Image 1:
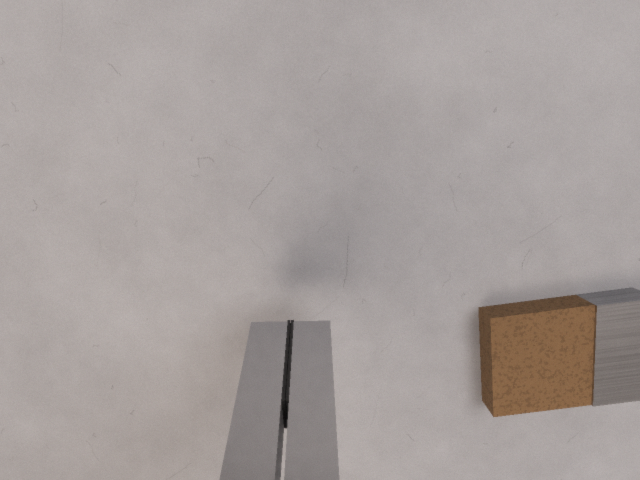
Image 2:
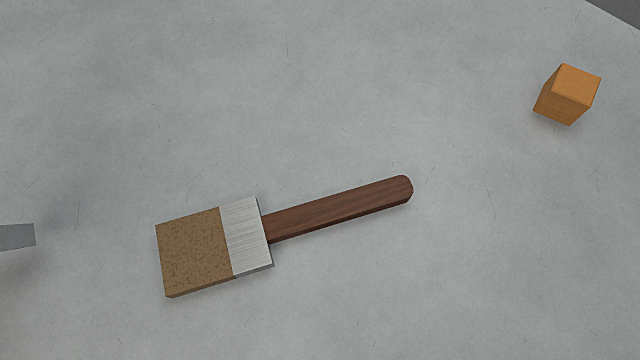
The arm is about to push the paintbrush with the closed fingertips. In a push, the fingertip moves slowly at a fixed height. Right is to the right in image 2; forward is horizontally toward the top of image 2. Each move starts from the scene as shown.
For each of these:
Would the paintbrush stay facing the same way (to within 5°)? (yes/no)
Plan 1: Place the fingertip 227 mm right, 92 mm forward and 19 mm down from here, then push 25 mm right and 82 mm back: no
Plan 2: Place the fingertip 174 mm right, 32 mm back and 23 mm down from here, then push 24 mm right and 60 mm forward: no
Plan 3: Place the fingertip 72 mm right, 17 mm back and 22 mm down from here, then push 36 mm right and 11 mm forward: yes
